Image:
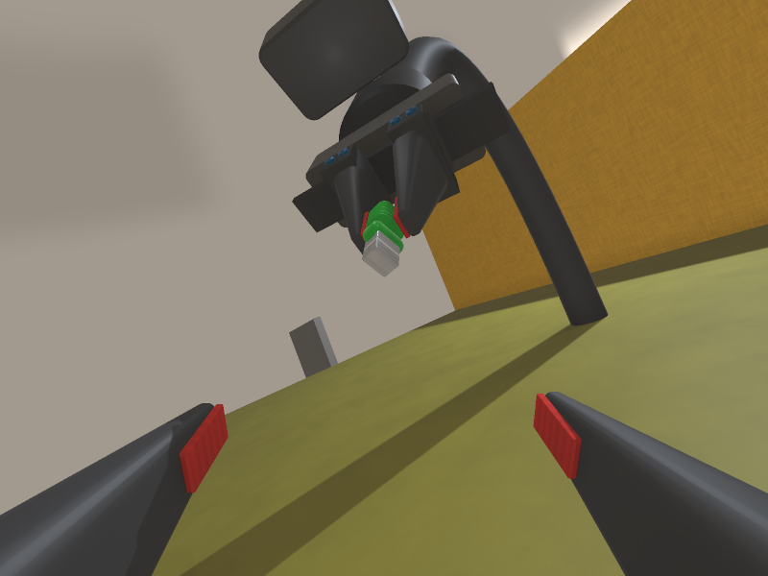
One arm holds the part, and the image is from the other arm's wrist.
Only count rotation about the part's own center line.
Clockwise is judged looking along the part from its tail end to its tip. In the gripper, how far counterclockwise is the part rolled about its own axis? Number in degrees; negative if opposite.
-17
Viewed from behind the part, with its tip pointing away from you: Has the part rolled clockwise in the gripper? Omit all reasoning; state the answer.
Yes
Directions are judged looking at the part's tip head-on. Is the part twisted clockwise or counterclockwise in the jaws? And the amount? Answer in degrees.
17° counterclockwise
